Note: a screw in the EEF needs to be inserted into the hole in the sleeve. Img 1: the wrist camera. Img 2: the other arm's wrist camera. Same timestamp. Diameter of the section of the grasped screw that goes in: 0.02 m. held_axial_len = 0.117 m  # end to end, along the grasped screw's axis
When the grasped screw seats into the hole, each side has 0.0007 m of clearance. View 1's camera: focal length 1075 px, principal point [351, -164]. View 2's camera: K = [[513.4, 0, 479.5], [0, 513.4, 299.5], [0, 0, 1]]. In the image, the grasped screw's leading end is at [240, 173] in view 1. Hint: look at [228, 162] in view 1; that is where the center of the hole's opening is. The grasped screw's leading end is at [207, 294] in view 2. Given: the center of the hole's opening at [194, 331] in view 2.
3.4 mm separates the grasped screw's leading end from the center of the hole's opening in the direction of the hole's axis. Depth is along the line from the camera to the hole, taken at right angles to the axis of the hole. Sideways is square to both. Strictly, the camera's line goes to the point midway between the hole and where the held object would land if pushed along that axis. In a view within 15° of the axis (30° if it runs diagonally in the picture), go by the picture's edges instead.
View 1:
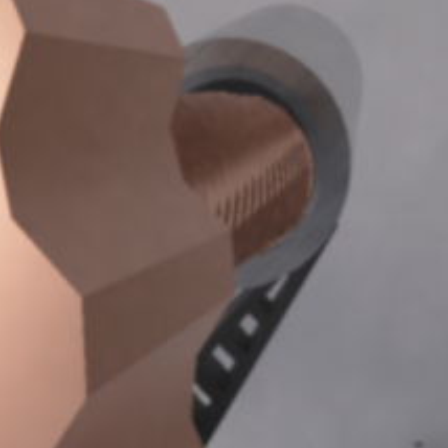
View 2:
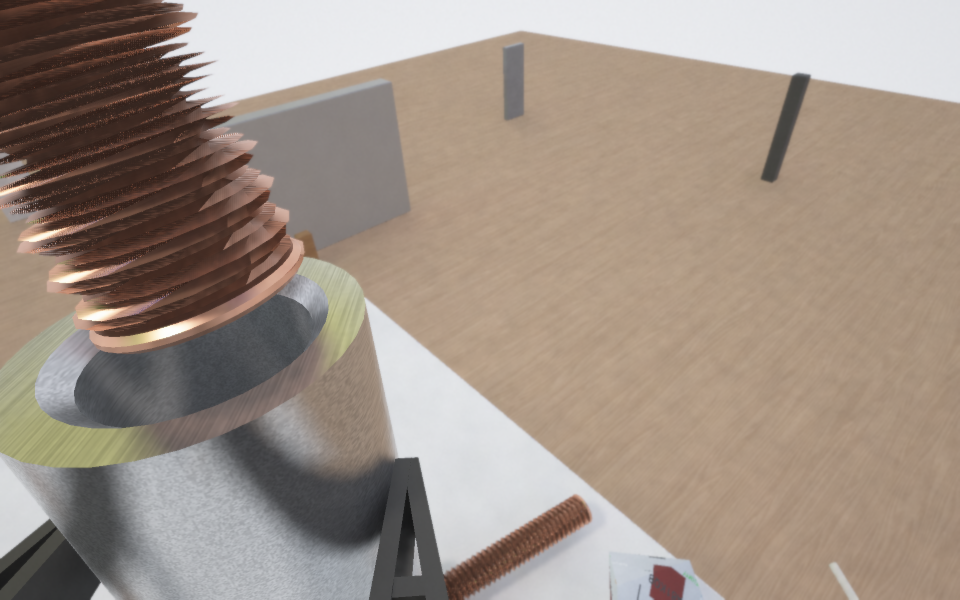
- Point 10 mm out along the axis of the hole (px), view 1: [216, 178]
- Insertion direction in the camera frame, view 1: [0.03, 0.10, 0.99]
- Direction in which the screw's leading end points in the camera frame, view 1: [0.13, 0.24, 0.96]
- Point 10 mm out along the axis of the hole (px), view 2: [153, 236]
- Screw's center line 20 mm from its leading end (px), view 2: [75, 71]
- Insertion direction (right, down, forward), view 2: [0.06, 0.85, 0.52]
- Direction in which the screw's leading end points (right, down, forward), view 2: [0.24, 0.84, 0.49]
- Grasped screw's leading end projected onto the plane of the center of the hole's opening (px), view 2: [219, 324]
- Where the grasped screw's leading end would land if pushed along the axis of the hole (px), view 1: [244, 167]

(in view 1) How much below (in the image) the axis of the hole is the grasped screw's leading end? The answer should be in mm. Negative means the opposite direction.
1

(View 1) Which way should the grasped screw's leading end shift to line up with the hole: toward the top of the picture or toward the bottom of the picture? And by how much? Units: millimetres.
Up, 1 mm

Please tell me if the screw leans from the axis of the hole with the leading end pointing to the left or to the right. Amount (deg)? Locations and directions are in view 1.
Right, 6 degrees

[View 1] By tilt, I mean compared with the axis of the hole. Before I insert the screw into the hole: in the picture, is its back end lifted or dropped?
Lifted

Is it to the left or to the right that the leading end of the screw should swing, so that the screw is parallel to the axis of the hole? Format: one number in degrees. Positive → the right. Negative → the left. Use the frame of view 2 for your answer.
-8
